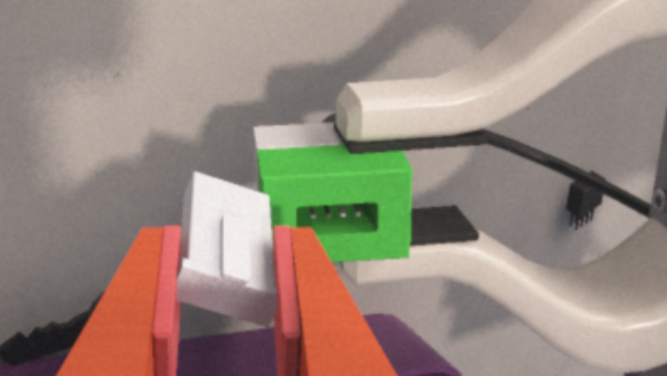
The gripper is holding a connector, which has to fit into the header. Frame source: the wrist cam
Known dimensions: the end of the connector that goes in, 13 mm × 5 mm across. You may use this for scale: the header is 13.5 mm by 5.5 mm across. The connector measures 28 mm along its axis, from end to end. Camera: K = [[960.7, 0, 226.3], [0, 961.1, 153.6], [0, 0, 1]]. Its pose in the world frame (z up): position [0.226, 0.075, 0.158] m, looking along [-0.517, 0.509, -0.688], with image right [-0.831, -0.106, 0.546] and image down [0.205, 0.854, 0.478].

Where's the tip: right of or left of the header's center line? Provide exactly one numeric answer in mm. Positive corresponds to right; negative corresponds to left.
-17
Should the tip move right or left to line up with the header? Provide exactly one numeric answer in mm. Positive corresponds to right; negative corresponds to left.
17
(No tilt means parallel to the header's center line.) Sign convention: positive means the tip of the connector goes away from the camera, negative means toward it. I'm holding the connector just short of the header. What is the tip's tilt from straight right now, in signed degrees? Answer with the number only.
-5
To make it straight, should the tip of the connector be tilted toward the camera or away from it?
The tip should be tilted 5° away from the camera.
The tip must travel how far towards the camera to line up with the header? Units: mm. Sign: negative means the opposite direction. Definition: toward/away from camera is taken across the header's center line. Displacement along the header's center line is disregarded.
-8
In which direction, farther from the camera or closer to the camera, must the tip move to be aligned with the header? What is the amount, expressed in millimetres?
Farther, 8 mm
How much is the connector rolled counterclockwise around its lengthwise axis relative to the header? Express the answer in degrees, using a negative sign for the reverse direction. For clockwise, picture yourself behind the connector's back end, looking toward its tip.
-23
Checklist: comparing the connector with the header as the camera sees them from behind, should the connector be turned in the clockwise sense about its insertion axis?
No
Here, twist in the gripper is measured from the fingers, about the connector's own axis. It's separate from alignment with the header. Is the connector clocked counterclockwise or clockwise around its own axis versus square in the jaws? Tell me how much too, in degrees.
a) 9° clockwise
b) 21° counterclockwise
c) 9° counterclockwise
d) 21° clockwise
d
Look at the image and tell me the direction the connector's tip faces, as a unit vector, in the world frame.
[-0.55, 0.05, -0.83]
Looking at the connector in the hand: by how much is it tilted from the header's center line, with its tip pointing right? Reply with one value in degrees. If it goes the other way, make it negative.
2
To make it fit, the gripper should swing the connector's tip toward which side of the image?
Left
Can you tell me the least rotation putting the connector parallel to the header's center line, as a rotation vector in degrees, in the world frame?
[4, -1, -3]
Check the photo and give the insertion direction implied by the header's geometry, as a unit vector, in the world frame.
[-0.53, 0.15, -0.83]
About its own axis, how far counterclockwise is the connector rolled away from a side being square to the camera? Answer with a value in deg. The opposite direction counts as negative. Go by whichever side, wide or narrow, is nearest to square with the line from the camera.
-21
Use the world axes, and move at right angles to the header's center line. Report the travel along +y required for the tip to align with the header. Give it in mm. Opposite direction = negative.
3
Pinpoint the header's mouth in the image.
(337, 219)
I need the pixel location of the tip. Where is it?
(226, 195)
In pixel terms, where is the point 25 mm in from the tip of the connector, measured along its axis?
(226, 286)
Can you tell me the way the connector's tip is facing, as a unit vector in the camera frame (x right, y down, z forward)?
[0.00, -0.47, 0.88]
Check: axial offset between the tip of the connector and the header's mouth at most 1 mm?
Yes
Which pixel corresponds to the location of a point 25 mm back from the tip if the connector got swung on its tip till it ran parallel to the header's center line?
(231, 272)
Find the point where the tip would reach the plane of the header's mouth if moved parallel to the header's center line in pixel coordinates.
(226, 193)
